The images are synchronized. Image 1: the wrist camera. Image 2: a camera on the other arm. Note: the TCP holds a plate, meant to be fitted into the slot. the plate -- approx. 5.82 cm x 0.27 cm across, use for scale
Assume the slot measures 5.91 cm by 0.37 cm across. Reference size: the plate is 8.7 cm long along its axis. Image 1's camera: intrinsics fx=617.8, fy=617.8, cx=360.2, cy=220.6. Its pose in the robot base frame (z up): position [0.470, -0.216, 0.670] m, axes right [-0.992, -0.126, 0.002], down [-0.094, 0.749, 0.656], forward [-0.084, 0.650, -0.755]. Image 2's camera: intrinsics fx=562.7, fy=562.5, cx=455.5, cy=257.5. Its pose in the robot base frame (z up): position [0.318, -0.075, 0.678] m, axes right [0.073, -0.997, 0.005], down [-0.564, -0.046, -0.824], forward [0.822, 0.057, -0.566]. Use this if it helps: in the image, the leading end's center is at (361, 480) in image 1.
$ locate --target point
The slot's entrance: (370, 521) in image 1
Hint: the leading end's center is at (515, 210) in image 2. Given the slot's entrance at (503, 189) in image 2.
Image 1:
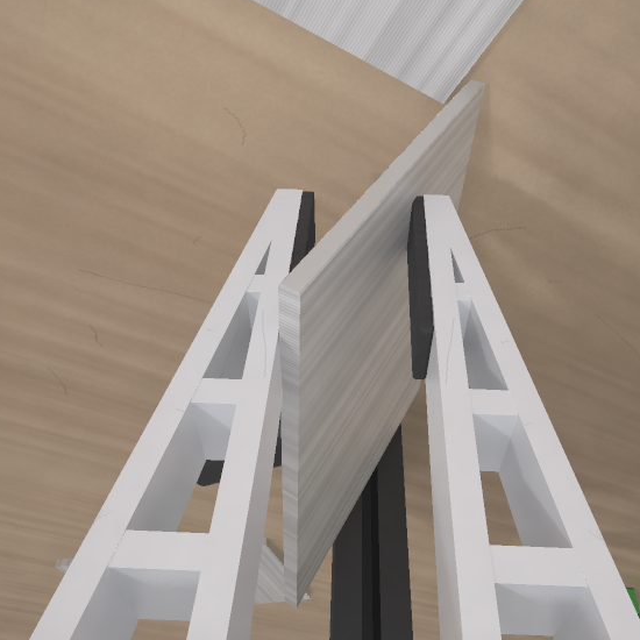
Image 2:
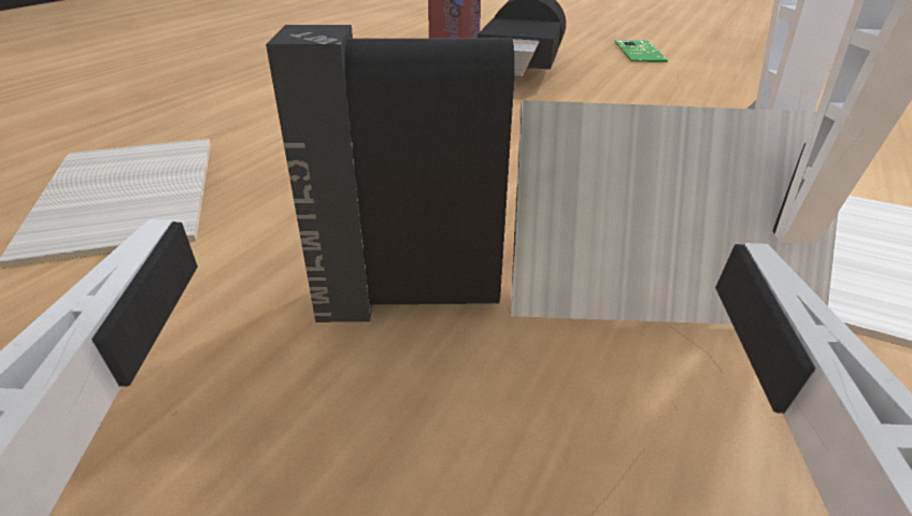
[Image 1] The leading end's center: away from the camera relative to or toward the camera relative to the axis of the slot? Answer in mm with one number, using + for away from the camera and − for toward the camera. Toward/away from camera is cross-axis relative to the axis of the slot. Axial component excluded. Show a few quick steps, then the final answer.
Image 1: leading end at (361, 480), slot at (370, 521)
Image 2: leading end at (515, 210), slot at (503, 189)
Let g be the gap along the axis, d the offset away from image 1's camera, and s the offset to the right in image 1
s ≈ -2.7 mm
In image 1 it looks 8.2 mm out along the axis: 0.39 g + 0.92 d + 0.02 s = 8.2
In image 2 it looks 3.4 mm out along the axis: 0.99 g - 0.04 d + 0.1 s = 3.4
Solving: g = 4.0 mm, d = 7.3 mm
Answer: 7.3
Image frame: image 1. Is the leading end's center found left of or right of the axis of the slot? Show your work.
Leading end at (361, 480), slot at (370, 521)
Gap along the axis ≈ 4.0 mm
Pushed straight in, it lands at (360, 488)
Its miss has a component of 11.8 px left
Scale that way ≈ 4.42 px/mm
Offset = 11.8 / 4.42 = 2.7 mm
Answer: left
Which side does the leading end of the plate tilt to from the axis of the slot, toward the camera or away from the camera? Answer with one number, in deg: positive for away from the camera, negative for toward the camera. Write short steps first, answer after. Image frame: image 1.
If it were straight, the plate would be seen about 26° from end-on
It's seen about 28° from end-on
Its rear end leans 28 - 26 = 2° away from the camera, so its leading end points toward the camera
Answer: -2
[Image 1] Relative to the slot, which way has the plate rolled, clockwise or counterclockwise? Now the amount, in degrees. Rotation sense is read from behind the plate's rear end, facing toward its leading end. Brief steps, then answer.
Across its leading end, its midline runs from (356, 477) to (366, 483)
Matched to the slot, that would run from (355, 480) to (367, 480)
So it's rolled about 28° clockwise
Answer: clockwise, 28 degrees
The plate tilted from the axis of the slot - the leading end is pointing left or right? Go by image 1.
left
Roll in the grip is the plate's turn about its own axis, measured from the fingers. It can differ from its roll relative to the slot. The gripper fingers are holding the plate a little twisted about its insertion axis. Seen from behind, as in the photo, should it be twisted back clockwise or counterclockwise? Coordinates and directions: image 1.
Counterclockwise
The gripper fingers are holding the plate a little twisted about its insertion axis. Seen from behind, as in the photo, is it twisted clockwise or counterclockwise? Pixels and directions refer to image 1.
Clockwise
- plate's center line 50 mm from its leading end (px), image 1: (381, 336)
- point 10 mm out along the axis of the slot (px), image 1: (372, 501)
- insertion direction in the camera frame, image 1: [-0.03, 0.75, 0.66]
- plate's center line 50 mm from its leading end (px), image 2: (699, 217)
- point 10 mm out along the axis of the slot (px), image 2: (541, 189)
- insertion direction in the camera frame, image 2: [-1.00, 0.01, -0.02]
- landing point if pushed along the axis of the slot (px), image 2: (501, 210)
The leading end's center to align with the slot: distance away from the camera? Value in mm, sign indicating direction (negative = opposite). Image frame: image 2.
-5.4
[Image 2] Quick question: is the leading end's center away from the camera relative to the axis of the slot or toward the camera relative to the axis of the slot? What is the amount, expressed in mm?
away, 5.4 mm
